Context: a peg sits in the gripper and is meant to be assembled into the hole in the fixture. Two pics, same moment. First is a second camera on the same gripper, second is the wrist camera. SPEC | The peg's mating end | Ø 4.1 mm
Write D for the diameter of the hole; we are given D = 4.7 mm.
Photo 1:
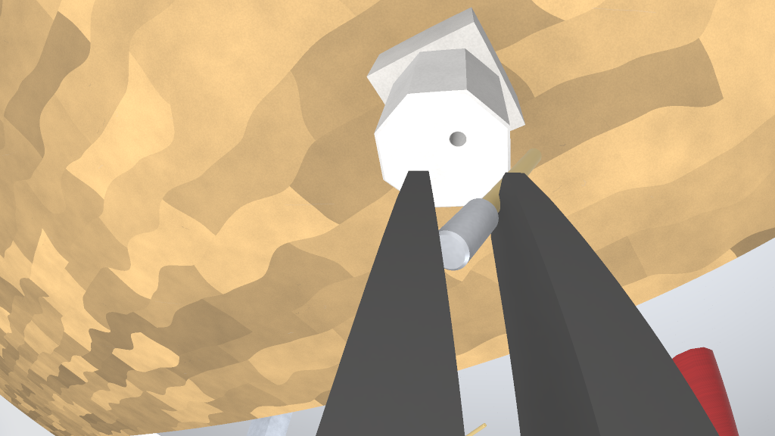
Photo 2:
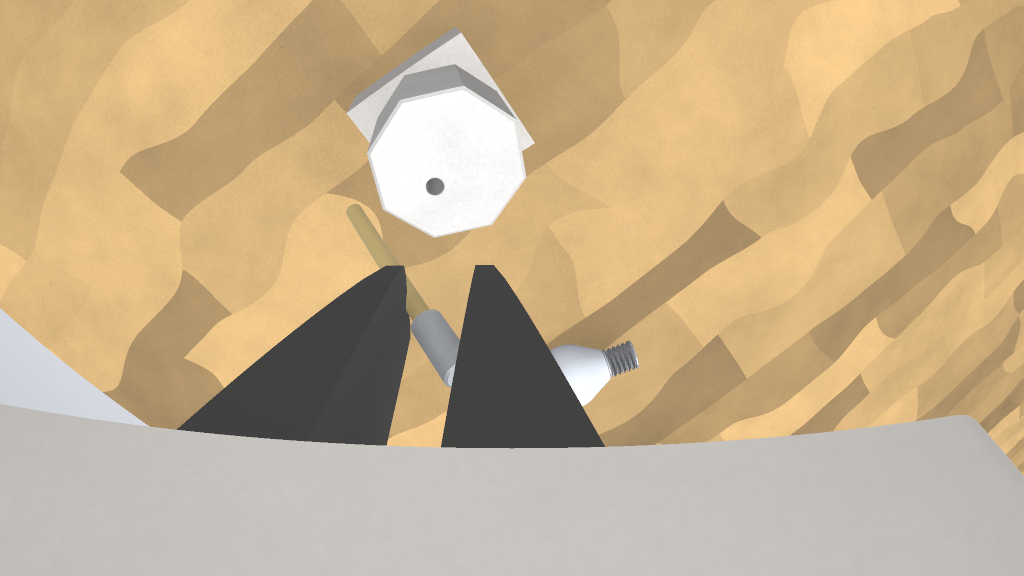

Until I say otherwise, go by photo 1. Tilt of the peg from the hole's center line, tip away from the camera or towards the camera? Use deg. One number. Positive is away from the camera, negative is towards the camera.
+17

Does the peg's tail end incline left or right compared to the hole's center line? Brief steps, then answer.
Tip at (534, 155)
50 mm back along its center line: (468, 229)
If it were straight, that would be at (566, 299)
The difference has a component of 93.8 px left
At about 5.8 px/mm, that's 93.8 / 5.8 = 16.2 mm
Its tail end leans asin(16.2 / 50) = 19° that way, so its tip points right
=> left
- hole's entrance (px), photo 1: (457, 139)
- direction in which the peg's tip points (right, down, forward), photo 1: [0.51, -0.37, 0.78]
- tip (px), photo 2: (353, 210)
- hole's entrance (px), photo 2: (435, 186)
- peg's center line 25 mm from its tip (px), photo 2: (390, 267)
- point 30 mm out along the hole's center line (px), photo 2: (439, 235)
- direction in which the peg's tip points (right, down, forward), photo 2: [-0.51, -0.59, 0.62]
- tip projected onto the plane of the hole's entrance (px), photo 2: (356, 199)
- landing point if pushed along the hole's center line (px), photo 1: (530, 141)
